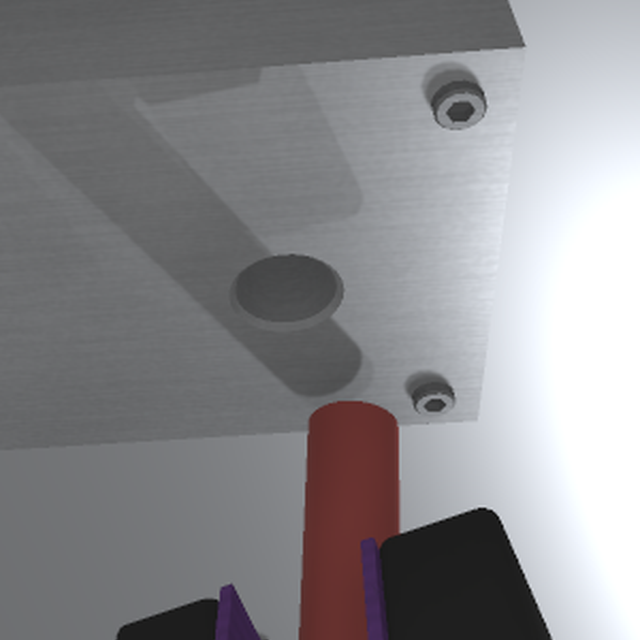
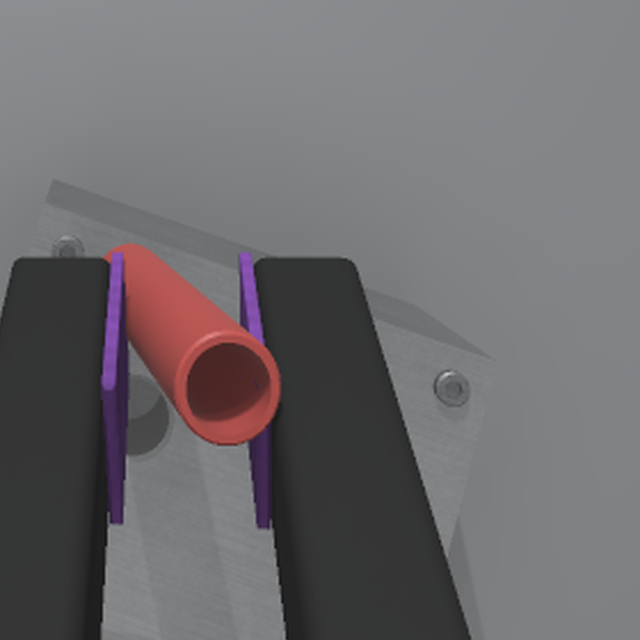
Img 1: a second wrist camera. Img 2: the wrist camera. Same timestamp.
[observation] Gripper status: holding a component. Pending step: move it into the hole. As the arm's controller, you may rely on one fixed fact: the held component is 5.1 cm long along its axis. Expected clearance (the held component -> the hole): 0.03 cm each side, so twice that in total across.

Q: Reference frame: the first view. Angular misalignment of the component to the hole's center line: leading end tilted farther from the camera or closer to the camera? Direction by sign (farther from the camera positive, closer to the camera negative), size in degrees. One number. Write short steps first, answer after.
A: Leading end at [353, 426]
20 mm back along its center line: [350, 597]
If it were straight, that would be at [376, 593]
The difference has a component of 4.1 px farther from the camera
At about 5.0 px/mm, that's 4.1 / 5.0 = 0.8 mm
Its back end leans asin(0.8 / 20) = 2° that way, so its leading end points closer to the camera
Final answer: -2
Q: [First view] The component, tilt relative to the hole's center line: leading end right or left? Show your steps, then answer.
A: Leading end at [353, 426]
20 mm back along its center line: [350, 597]
If it were straight, that would be at [376, 593]
The difference has a component of 25.8 px left
At about 10.09 px/mm, that's 25.8 / 10.09 = 2.6 mm
Its back end leans asin(2.6 / 20) = 7° that way, so its leading end points right
Final answer: right
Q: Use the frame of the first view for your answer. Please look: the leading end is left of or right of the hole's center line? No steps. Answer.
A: right
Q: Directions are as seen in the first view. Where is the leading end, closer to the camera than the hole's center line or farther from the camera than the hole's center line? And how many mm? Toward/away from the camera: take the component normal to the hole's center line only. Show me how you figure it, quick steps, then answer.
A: The first view: leading end at [353, 426], hole at [286, 294]
The second view: leading end at [130, 280], hole at [132, 418]
Let g be the gap along the axis, d the offset away from the first view's camera, and s the offset to the right in the first view
s ≈ 5.4 mm
In the first view it looks 15.3 mm out along the axis: 0.75 g + 0.67 d - 0.02 s = 15.3
In the second view it looks -17.4 mm out along the axis: 0.31 g - 0.88 d - 0.36 s = -17.4
Solving: g = 3.7 mm, d = 18.9 mm
Final answer: farther, 18.9 mm
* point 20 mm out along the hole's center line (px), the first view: [302, 457]
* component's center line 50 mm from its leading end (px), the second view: [226, 385]
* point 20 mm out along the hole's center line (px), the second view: [140, 473]
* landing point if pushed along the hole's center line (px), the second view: [129, 275]
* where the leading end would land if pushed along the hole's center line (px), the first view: [349, 399]
